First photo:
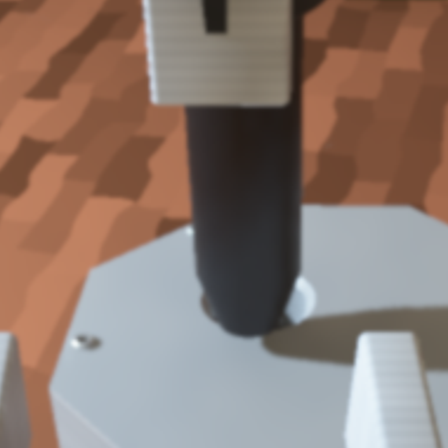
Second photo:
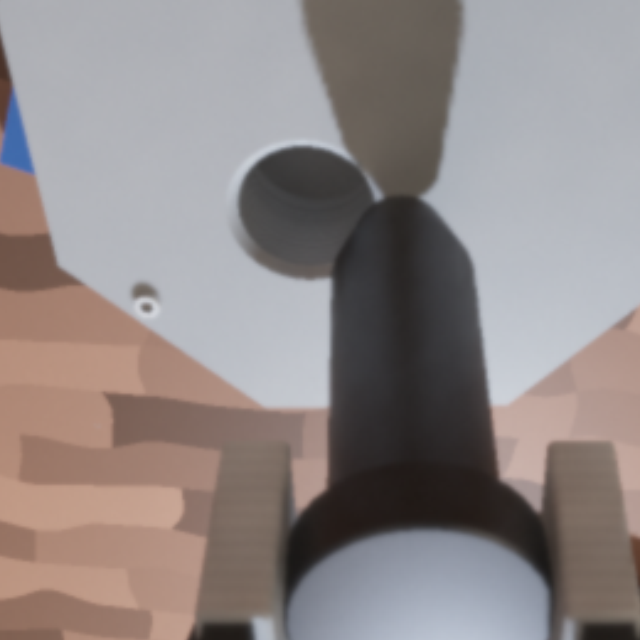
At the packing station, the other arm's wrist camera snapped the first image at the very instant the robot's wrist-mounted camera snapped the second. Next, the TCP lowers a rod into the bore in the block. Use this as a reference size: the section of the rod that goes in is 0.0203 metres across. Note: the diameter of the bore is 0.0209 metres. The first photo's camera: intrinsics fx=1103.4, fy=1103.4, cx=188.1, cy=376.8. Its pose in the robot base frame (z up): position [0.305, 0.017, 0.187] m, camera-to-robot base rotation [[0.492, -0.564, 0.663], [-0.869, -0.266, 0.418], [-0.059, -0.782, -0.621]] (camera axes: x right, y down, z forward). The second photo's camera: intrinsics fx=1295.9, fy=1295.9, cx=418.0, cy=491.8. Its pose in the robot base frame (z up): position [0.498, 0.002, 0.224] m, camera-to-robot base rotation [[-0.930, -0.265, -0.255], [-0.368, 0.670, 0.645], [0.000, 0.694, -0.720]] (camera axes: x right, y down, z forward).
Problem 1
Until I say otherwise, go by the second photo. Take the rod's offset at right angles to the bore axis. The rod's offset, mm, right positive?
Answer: 14 mm
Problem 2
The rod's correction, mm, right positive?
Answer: -14 mm
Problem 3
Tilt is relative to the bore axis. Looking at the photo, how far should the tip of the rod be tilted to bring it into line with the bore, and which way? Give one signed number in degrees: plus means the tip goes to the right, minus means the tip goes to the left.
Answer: 2°
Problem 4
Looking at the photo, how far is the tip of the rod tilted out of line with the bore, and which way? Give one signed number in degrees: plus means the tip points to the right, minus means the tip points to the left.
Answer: -2°
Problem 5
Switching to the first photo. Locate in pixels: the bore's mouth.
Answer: [257, 298]
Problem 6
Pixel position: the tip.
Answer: [249, 317]
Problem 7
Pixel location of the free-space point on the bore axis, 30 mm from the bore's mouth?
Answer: [254, 170]
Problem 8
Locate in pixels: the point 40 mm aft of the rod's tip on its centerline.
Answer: [244, 135]
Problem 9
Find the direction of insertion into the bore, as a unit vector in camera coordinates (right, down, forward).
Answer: [0.06, 0.78, 0.62]
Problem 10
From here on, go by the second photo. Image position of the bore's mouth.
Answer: [306, 213]
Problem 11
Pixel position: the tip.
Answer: [400, 233]
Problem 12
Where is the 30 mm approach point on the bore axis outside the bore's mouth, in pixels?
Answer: [292, 334]
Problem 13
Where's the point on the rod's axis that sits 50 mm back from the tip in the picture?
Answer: [412, 461]
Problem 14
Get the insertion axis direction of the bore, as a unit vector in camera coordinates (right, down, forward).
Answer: [0.00, -0.69, 0.72]
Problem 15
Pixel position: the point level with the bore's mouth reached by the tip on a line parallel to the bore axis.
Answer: [401, 214]
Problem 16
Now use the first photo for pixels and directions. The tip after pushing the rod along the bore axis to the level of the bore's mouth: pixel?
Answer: [250, 339]
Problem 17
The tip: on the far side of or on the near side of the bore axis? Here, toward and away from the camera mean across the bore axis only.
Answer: Near side
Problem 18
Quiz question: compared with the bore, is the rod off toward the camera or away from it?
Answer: Toward it
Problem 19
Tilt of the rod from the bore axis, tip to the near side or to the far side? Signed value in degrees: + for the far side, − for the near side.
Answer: +2
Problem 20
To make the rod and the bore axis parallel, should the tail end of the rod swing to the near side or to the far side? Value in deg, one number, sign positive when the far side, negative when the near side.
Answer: +2
